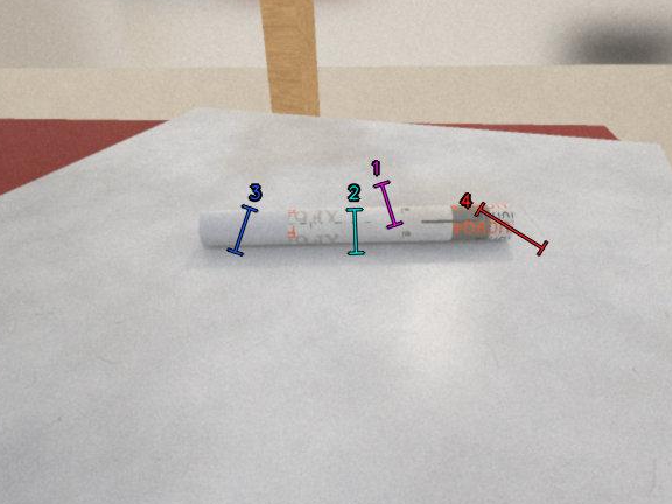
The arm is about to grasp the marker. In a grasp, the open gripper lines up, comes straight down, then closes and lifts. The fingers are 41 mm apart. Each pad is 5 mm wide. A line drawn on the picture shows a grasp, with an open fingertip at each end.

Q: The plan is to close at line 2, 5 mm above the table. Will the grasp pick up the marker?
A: Yes
